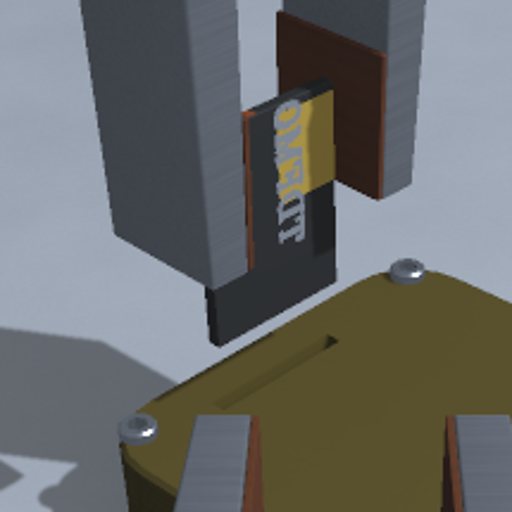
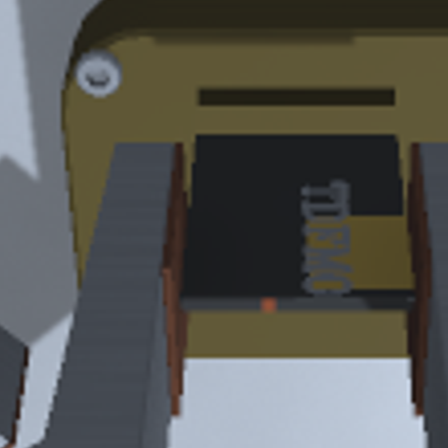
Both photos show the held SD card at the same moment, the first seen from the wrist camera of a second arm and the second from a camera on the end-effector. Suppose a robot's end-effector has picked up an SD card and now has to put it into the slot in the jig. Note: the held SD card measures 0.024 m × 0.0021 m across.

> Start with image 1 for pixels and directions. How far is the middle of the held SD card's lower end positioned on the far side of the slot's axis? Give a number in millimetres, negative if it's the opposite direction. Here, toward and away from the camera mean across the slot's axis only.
-0.1
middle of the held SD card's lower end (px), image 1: [274, 312]
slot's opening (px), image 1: [277, 371]
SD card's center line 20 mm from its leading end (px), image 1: [268, 188]
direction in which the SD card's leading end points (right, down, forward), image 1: [0.01, 0.76, 0.65]
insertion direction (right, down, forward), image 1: [0.01, 0.76, 0.65]
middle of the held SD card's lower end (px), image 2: [296, 141]
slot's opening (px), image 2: [296, 96]
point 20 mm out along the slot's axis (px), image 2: [296, 184]
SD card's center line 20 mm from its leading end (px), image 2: [296, 237]
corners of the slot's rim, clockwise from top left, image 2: [197, 87], [395, 87], [394, 106], [198, 106]
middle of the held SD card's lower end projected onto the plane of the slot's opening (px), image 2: [296, 97]
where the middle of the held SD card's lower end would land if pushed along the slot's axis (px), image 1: [278, 371]
